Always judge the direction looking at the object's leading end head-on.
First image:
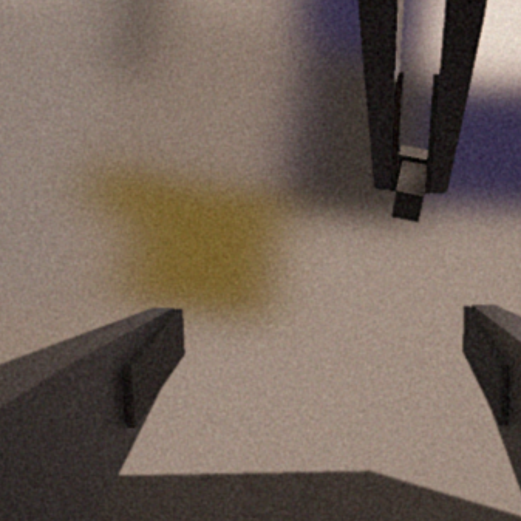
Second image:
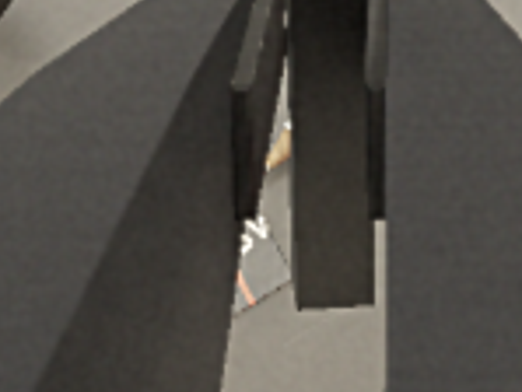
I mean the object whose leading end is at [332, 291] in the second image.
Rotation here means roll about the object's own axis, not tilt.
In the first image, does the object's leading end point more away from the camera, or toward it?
Toward

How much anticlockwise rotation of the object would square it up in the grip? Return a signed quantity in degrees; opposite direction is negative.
+8
